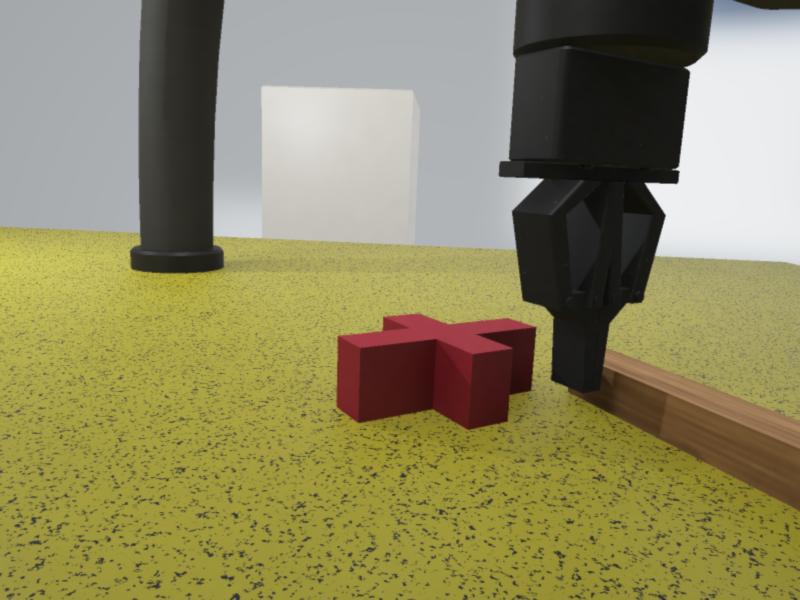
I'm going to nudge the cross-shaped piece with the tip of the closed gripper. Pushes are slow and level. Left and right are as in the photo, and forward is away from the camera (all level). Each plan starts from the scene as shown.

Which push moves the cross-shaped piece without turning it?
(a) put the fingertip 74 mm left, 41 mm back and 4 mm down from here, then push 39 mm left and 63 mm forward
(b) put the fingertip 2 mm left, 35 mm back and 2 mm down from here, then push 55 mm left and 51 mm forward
(b)
